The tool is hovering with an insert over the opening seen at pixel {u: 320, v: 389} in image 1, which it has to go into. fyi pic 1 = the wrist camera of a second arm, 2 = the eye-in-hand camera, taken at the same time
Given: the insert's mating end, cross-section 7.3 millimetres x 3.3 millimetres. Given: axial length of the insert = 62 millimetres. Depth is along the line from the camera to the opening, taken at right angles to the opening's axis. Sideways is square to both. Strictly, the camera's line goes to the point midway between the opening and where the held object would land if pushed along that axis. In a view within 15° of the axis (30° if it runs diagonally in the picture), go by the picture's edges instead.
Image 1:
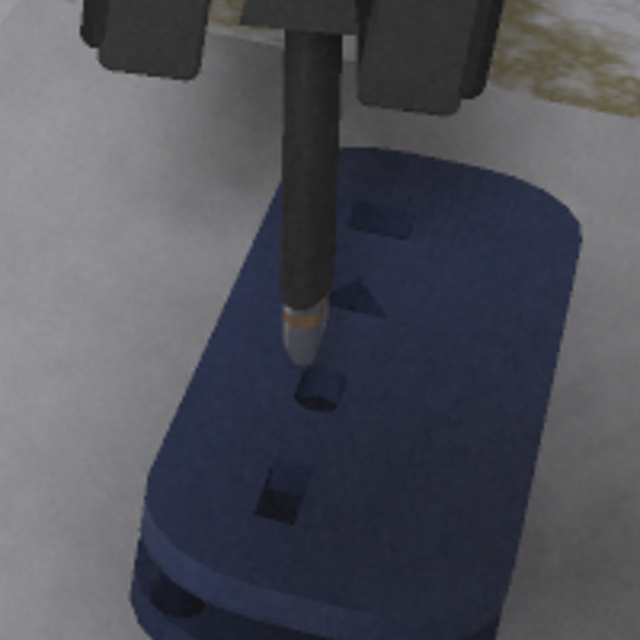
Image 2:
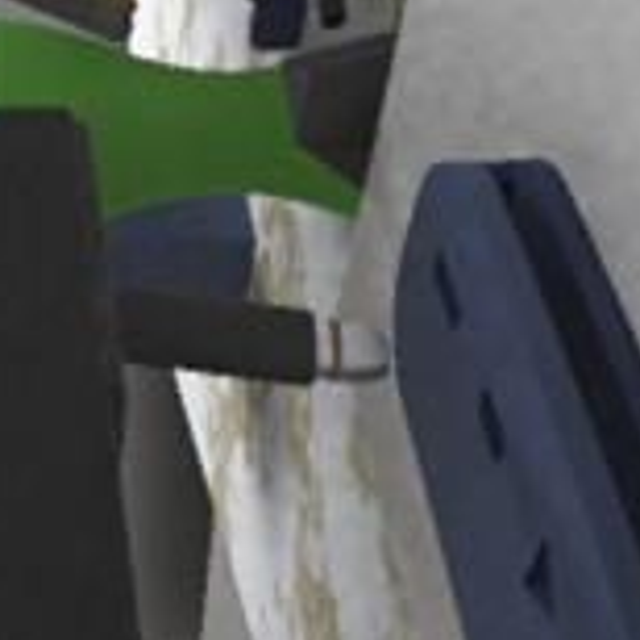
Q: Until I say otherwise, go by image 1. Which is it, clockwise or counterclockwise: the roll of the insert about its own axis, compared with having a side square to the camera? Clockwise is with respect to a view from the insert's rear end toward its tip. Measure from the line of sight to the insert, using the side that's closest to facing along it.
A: Clockwise
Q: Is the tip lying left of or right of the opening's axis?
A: Left
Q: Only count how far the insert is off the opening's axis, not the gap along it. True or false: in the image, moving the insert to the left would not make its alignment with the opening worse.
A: False
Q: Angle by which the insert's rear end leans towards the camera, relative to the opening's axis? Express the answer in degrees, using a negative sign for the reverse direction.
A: +6
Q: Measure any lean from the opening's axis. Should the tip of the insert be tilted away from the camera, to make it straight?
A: No
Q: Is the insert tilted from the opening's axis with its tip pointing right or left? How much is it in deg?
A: Right, 7°
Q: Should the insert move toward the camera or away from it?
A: away
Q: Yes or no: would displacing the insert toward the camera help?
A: No
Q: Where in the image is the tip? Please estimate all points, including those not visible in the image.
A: (305, 350)
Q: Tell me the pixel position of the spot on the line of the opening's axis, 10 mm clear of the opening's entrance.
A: (337, 301)
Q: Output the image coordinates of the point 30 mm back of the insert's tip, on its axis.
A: (312, 64)
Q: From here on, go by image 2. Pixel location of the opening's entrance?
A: (491, 425)
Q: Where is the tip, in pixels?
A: (386, 356)
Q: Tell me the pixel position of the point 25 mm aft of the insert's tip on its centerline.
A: (138, 324)
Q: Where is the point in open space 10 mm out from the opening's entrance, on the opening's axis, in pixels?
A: (392, 433)
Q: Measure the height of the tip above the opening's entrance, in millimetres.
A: 9.1 mm
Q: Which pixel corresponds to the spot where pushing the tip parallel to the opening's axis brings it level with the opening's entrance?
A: (473, 351)
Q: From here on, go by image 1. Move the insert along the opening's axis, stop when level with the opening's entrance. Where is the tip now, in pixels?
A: (289, 431)
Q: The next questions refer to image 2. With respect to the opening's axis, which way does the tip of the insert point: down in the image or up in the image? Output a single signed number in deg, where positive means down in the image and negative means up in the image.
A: +9
